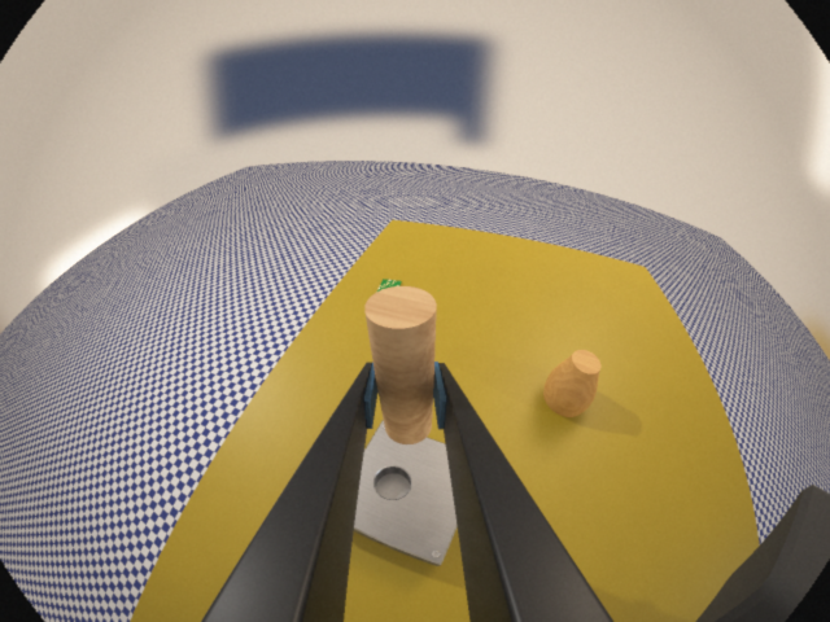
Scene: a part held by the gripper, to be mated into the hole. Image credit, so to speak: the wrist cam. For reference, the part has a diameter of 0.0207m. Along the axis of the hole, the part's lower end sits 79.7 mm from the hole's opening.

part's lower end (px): [408, 424]
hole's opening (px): [392, 482]
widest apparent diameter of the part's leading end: 47 px
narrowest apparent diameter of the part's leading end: 39 px
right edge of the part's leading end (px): [431, 422]
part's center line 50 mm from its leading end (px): [402, 341]
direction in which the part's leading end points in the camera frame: [0.02, 0.80, 0.60]
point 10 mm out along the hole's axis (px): [391, 477]
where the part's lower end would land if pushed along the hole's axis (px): [407, 482]
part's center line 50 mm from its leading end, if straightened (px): [409, 344]
